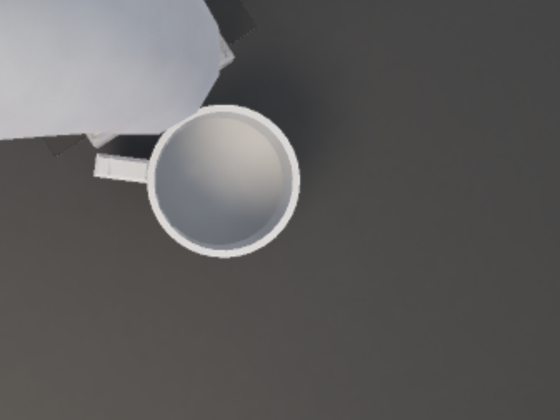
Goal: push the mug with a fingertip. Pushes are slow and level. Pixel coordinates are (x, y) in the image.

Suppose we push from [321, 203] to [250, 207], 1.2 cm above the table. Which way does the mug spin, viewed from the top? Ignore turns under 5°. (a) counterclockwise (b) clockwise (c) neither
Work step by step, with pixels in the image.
In the image, it goes mostly left.
The center of mass is at [209, 179].
The push's line passes below the center of mass.
Pushing left, below the center of mass, turns it clockwise.
Answer: b
